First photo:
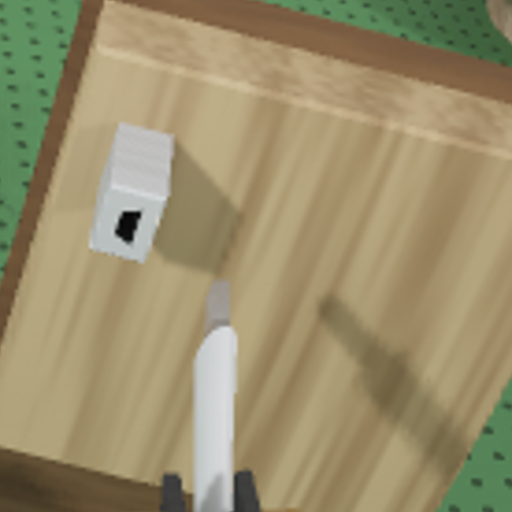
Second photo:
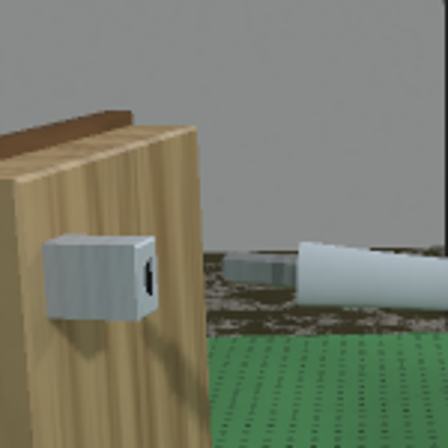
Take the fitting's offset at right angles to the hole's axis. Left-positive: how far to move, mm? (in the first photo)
10.7 mm

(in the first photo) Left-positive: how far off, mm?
-10.7 mm

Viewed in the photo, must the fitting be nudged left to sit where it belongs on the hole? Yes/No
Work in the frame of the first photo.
Yes

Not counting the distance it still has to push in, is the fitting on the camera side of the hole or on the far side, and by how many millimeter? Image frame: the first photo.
On the far side, 2.9 mm.

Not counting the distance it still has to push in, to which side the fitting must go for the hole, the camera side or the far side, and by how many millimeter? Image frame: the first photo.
To the camera side, 2.9 mm.

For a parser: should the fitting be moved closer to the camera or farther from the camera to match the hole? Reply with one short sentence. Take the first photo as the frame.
It should be moved closer to the camera.

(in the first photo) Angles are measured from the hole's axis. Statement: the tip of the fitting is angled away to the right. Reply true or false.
false

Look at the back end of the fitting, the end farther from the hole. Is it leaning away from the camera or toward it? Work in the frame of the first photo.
Away

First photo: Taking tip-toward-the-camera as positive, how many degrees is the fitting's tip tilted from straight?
4 degrees
